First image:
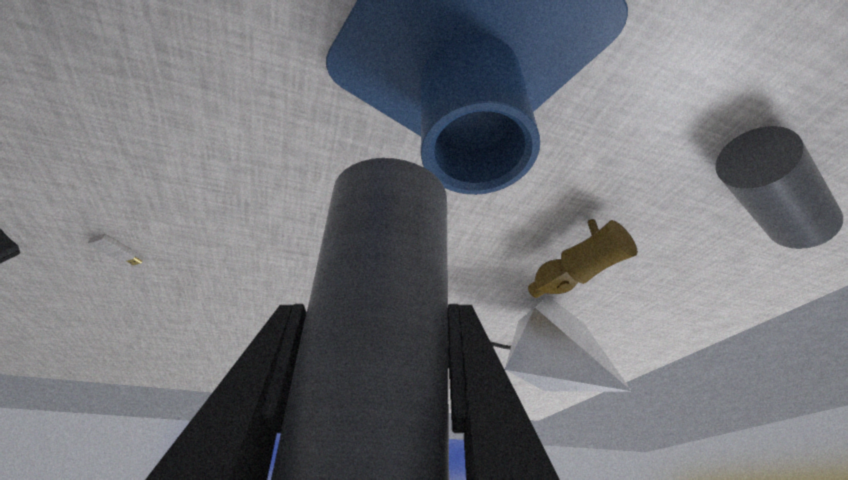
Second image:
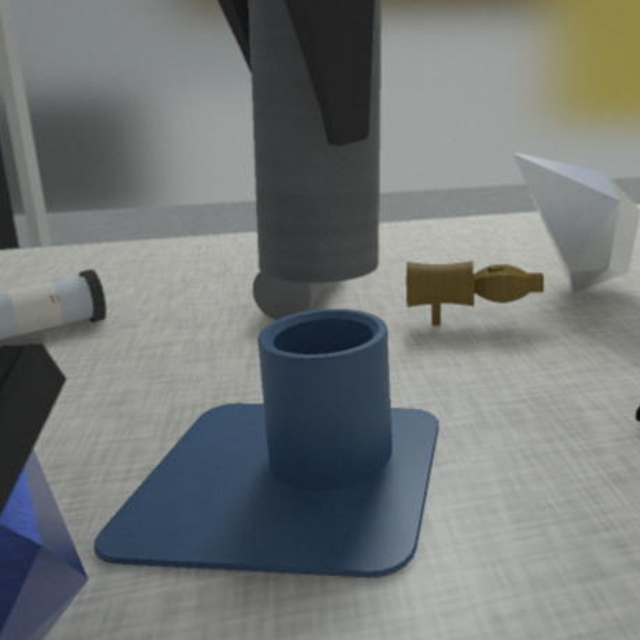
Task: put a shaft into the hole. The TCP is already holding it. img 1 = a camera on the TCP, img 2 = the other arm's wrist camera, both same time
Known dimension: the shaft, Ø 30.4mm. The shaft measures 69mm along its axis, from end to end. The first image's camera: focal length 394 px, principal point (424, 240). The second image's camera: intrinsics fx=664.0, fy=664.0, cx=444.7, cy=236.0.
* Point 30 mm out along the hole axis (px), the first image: (488, 222)
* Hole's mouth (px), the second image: (323, 331)
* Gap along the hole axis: 31 mm
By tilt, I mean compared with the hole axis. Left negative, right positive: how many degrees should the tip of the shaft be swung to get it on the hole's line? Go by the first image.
-2°
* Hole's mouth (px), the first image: (479, 154)
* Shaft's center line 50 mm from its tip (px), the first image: (370, 394)
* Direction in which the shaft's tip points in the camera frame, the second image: [-0.04, 0.97, 0.25]
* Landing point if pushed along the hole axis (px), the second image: (326, 372)
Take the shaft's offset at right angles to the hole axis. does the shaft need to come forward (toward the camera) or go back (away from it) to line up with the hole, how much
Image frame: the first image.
back, 12 mm
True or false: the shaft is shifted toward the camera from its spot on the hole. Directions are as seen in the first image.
True
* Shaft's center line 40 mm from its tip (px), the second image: (317, 106)
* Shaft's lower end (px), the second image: (319, 264)
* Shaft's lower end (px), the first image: (390, 199)
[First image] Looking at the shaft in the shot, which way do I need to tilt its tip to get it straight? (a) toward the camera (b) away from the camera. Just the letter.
b
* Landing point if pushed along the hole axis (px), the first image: (395, 128)
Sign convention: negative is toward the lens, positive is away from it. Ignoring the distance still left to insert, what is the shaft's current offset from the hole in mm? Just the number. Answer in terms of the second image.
-30
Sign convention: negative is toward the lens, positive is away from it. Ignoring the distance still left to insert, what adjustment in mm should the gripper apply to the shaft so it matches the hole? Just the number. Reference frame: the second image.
30
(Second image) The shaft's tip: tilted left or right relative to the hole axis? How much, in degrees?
Left, 3 degrees
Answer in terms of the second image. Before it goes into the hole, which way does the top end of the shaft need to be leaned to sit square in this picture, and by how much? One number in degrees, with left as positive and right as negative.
3°
